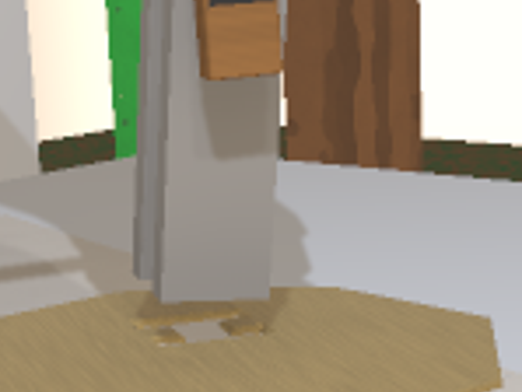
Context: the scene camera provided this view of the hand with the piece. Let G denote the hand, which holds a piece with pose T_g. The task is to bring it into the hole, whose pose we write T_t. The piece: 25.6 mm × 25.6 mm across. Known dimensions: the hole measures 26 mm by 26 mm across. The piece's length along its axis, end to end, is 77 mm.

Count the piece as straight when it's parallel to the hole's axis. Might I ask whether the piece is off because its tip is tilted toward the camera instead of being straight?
No
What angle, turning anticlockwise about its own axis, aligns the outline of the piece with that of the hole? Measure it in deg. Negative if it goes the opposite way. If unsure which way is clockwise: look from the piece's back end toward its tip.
0
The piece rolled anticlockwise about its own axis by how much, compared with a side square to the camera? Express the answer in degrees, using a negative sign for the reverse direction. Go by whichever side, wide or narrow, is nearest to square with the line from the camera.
17
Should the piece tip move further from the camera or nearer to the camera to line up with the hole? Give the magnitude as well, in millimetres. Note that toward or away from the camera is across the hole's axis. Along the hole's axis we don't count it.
Unclear from this view: somewhere between 6.0 mm nearer and 9.0 mm further. I'd look again from closer, or from another side.
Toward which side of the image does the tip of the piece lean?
Left
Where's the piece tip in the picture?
(199, 285)
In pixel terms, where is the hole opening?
(201, 326)
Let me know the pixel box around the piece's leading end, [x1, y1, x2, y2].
[135, 269, 265, 302]
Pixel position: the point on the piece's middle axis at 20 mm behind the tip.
(203, 200)
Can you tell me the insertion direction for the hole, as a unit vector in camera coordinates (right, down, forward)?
[0.04, 0.95, 0.30]
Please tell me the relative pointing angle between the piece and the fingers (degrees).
9
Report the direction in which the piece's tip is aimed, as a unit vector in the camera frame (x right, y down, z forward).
[-0.07, 0.93, 0.35]
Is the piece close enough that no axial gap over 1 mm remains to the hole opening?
no
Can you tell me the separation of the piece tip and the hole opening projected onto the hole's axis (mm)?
10.1
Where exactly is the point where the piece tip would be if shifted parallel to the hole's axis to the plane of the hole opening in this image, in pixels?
(201, 327)
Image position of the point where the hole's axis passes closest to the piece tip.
(199, 284)
